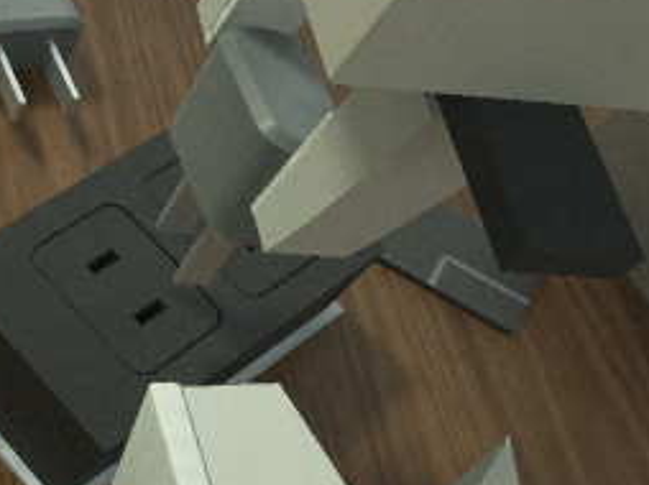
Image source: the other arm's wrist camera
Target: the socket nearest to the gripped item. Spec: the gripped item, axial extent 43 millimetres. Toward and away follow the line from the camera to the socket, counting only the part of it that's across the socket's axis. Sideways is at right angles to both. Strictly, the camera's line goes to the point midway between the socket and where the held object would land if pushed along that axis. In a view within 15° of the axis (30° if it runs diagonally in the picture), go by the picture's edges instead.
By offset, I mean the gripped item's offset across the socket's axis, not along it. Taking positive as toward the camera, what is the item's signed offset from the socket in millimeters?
-5 mm
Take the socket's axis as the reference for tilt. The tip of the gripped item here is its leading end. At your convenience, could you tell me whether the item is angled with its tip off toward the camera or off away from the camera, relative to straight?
Toward
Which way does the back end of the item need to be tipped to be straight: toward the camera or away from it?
The back end needs to be tipped toward the camera.
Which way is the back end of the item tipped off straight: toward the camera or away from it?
The back end is tipped away from the camera.
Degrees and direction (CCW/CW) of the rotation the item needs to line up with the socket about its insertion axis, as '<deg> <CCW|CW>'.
35 CCW
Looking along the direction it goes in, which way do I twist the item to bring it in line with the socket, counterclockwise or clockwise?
Twist it 35° counterclockwise.
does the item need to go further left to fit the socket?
yes
